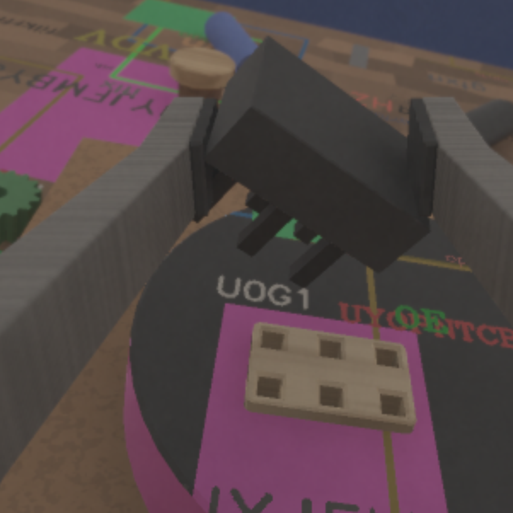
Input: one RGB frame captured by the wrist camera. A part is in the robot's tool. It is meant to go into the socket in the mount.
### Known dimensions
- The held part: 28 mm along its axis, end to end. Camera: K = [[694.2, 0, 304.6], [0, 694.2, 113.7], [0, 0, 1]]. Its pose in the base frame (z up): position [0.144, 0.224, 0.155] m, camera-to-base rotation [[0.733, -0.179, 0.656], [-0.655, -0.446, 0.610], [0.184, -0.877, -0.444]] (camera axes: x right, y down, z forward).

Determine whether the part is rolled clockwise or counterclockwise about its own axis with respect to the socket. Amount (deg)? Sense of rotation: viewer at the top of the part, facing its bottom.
0.1° clockwise

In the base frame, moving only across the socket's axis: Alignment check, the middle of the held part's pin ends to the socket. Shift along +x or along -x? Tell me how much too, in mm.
9.9 mm +x

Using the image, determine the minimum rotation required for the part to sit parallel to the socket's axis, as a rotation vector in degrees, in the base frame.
[-23, -17, 0]

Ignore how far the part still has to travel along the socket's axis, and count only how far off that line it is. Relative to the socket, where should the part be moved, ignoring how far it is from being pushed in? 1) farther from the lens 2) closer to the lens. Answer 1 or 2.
2

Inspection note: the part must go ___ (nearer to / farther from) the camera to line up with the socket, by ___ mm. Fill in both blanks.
Nearer to, 5.5 mm

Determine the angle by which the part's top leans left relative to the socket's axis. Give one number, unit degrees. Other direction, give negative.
-28.5

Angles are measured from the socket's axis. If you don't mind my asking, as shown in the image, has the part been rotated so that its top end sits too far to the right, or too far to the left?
Its top end sits 28.5° too far to the right.

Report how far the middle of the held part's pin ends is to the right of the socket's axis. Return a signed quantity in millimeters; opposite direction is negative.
-21.8

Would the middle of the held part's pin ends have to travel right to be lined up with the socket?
yes

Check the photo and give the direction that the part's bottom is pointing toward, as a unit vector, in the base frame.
[-0.28, 0.38, -0.88]

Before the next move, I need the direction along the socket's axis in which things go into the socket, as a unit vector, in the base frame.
[0.00, 0.00, -1.00]

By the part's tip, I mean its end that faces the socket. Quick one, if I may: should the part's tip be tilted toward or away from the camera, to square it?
Toward

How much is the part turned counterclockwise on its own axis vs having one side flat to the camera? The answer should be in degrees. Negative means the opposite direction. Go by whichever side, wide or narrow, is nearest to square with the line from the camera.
22.4

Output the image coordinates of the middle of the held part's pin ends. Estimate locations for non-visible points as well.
(249, 223)

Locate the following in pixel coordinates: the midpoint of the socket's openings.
(331, 369)

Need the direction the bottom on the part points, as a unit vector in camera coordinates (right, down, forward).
[-0.62, 0.65, 0.44]

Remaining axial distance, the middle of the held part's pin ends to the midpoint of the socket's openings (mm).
25.6 mm

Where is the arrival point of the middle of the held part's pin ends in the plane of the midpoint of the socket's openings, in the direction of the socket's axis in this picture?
(231, 323)
